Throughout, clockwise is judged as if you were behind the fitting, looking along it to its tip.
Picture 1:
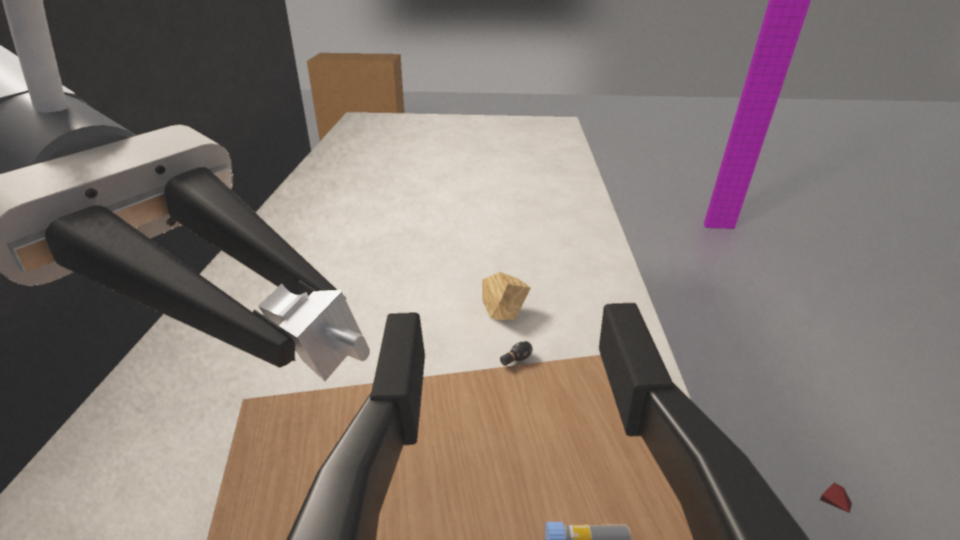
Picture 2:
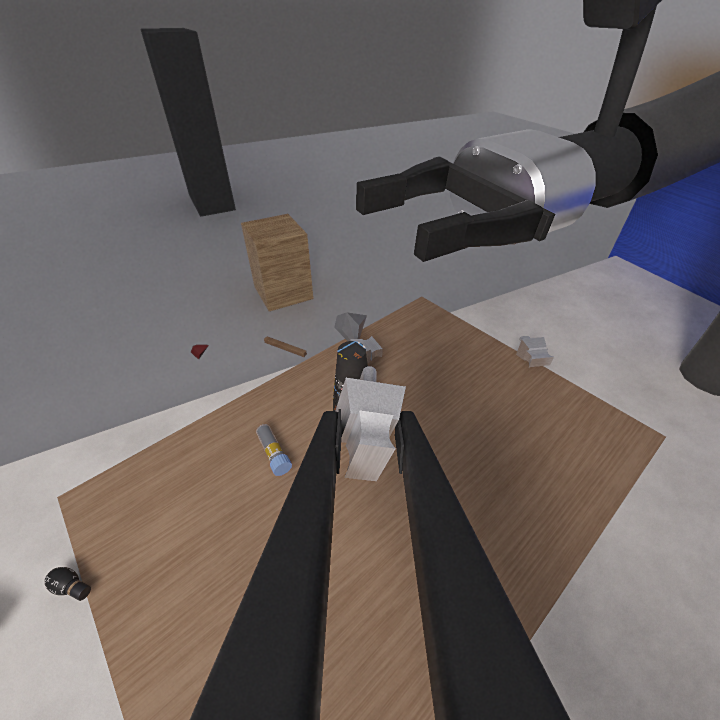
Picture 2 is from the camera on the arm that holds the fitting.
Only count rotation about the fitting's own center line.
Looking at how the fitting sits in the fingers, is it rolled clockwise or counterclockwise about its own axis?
Clockwise
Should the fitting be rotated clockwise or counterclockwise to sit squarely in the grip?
Counterclockwise
